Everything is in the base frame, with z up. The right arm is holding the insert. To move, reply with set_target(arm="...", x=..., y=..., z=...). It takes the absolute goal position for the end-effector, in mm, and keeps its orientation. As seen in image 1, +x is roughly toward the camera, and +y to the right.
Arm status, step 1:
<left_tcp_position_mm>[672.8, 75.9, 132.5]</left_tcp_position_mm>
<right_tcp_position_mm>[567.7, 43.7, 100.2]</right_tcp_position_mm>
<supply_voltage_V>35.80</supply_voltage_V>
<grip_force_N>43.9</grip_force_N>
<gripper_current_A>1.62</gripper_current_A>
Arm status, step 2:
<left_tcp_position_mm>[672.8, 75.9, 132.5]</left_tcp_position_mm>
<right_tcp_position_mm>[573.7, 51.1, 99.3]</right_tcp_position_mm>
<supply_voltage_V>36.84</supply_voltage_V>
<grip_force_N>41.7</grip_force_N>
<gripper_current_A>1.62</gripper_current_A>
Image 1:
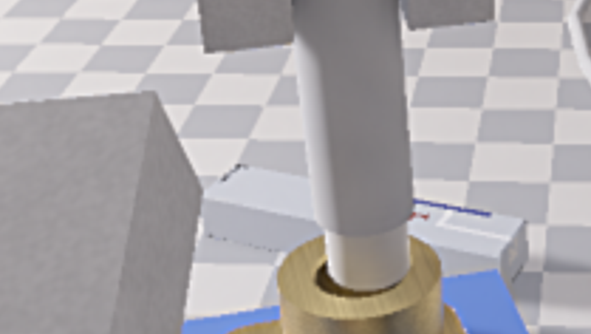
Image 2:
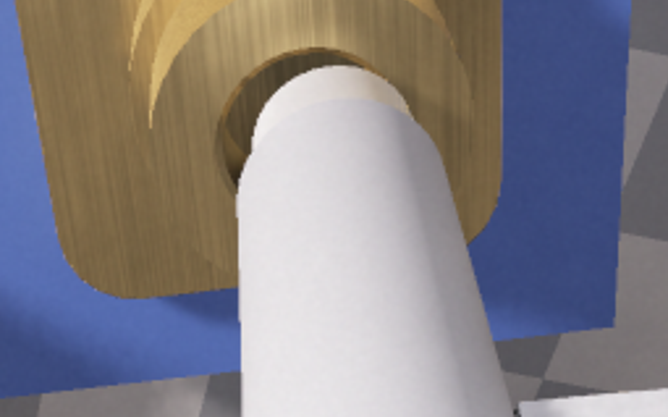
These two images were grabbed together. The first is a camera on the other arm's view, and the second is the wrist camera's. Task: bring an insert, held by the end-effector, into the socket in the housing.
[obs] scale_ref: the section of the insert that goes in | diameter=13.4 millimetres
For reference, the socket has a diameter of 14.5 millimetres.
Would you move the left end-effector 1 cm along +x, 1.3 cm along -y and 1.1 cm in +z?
set_target(arm="left", x=682.8, y=62.9, z=143.5)
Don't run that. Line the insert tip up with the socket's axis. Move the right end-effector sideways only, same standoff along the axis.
set_target(arm="right", x=573.8, y=49.2, z=99.3)
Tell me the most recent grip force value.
41.7 N
